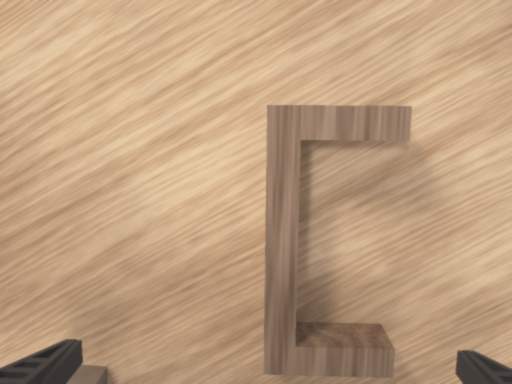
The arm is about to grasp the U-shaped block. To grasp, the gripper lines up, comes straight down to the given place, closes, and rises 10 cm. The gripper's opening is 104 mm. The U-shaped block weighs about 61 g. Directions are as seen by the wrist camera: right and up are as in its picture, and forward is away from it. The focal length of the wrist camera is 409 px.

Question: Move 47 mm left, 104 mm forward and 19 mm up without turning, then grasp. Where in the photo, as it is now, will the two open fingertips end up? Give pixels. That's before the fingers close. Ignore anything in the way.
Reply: [77, 239] and [270, 243]

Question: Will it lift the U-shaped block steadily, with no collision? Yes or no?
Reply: No

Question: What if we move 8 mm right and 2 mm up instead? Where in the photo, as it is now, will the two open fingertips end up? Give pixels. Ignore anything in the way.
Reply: [112, 344] and [486, 354]

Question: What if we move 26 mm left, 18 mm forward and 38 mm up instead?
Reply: [26, 213] and [346, 219]

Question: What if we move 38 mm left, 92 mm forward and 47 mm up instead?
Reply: [84, 187] and [289, 190]

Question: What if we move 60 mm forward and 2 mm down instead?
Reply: [142, 301] and [385, 307]
